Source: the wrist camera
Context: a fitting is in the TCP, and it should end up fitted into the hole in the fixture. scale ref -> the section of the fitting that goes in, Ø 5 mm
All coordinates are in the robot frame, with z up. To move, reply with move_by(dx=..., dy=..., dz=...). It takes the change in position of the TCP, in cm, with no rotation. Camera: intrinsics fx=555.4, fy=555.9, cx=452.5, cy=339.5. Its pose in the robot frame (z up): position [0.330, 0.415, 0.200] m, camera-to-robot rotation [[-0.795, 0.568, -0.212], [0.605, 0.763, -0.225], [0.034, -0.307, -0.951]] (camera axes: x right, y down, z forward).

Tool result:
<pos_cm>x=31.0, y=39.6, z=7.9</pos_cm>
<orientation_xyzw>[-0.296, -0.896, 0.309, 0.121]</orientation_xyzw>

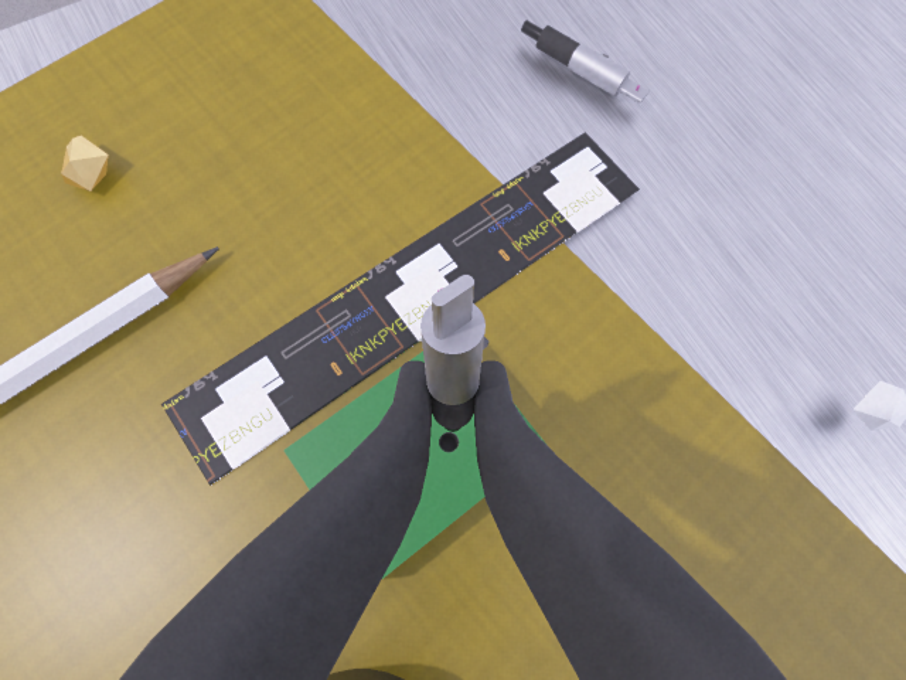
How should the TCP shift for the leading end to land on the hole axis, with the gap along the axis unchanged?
move_by(dx=0.0, dy=0.0, dz=0.0)
